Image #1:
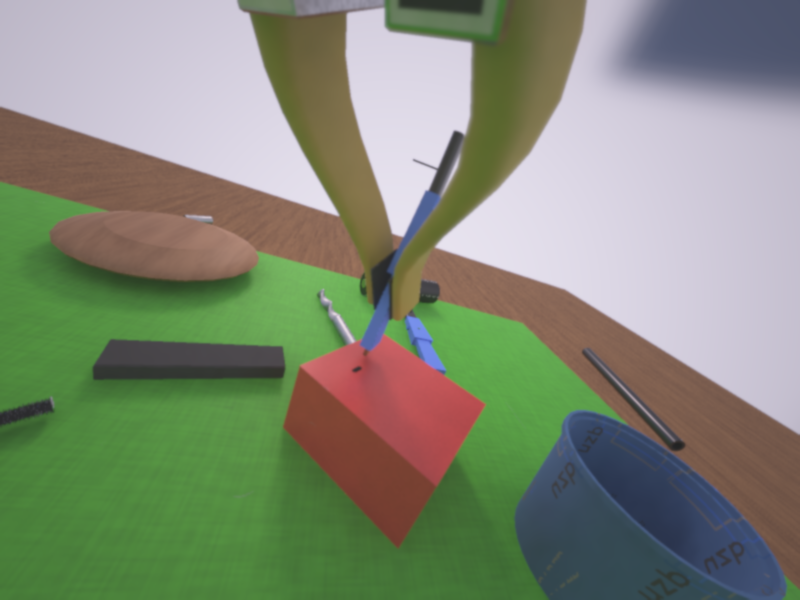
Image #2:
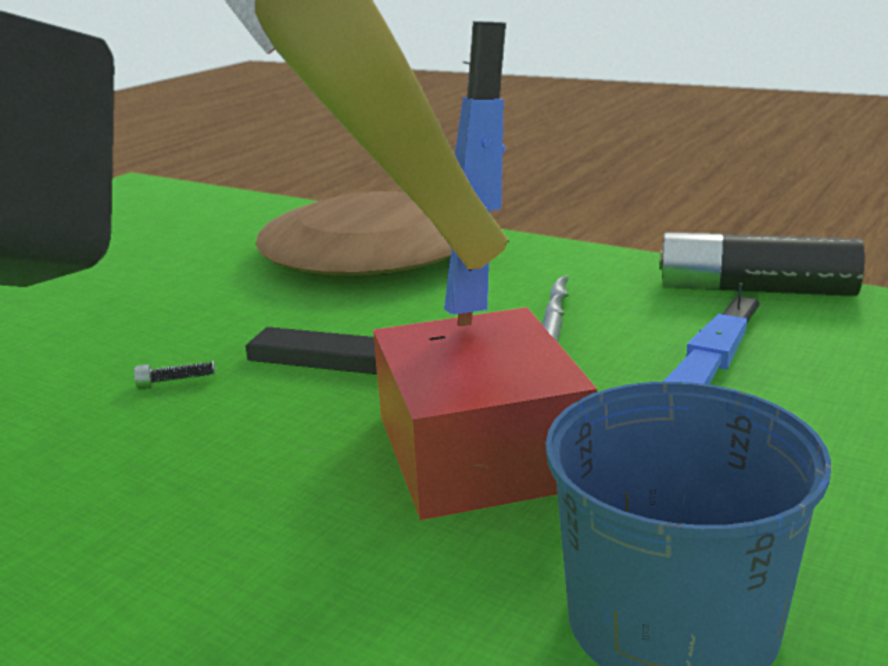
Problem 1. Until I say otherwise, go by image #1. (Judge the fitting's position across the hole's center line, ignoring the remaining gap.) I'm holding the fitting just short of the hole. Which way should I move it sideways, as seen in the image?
Left.
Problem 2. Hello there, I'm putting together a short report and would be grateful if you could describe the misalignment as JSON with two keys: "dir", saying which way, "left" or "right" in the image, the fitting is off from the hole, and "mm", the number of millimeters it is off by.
{"dir": "right", "mm": 1}
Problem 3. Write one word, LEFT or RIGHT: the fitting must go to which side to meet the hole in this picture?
LEFT
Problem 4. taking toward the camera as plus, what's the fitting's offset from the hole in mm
-9 mm
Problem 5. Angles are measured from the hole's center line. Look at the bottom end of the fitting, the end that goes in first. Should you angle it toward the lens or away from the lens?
away
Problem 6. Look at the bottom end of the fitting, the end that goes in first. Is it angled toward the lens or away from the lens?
toward
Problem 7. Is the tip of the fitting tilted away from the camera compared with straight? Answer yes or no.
no
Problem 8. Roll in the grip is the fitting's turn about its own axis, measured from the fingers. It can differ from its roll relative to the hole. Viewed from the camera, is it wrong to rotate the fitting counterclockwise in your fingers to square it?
Yes
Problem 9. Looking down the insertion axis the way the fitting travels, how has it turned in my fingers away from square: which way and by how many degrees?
Counterclockwise, 14.8 degrees
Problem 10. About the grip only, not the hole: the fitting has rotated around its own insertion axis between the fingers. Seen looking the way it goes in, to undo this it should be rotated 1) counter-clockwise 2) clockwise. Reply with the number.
2
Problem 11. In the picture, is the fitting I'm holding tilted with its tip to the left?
Yes
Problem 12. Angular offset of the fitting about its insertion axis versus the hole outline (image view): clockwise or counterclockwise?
counterclockwise
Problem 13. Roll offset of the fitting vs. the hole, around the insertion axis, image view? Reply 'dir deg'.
ccw 14.8
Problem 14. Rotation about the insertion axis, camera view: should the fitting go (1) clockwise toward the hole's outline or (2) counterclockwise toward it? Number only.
1
